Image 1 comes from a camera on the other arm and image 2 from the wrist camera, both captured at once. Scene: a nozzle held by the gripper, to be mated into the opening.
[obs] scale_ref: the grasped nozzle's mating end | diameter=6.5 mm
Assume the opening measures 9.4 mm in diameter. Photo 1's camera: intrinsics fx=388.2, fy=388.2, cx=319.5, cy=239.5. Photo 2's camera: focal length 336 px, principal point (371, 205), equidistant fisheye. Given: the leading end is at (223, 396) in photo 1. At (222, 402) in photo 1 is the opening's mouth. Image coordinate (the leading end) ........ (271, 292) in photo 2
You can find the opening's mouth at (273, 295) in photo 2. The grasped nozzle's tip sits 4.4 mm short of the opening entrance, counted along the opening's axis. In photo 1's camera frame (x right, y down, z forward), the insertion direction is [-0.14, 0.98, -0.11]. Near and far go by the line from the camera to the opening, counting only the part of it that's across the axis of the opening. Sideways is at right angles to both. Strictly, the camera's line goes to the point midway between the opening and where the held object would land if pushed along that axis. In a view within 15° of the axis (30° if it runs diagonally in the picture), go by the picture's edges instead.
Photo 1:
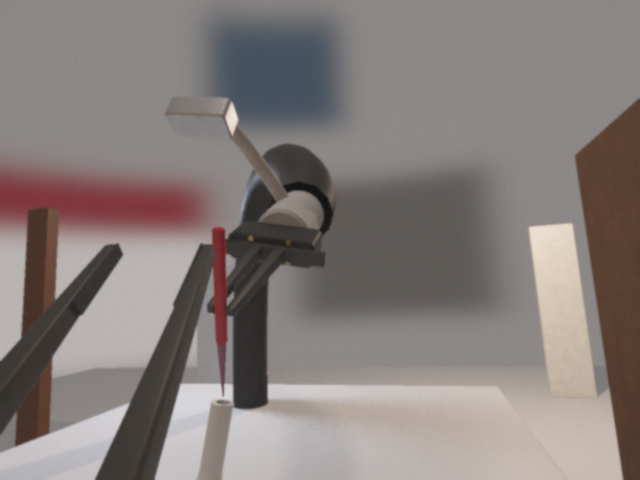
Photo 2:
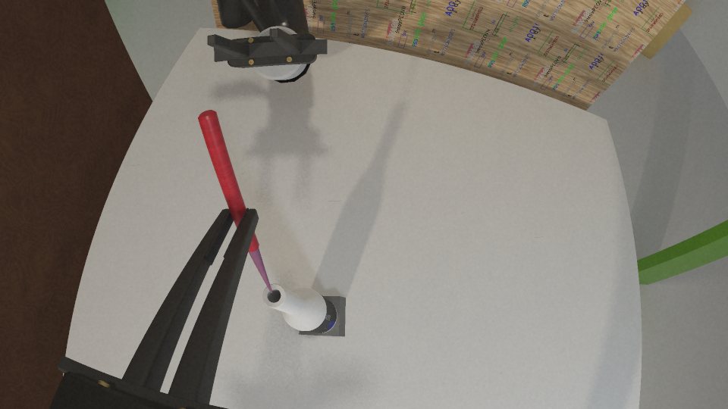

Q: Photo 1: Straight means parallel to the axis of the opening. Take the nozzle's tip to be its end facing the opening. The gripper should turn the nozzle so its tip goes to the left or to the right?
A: So the tip goes to the left.
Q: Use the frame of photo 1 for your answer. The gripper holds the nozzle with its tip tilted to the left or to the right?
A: The tip is tilted to the right.
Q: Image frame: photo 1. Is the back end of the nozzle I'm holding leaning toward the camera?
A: Yes.
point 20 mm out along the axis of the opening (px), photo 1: (227, 373)
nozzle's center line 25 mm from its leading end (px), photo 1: (222, 366)
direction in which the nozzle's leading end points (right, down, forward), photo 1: [-0.05, 0.95, 0.30]
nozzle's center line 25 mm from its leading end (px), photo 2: (261, 268)
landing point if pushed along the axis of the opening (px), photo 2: (273, 293)
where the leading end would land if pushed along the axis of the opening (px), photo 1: (222, 402)
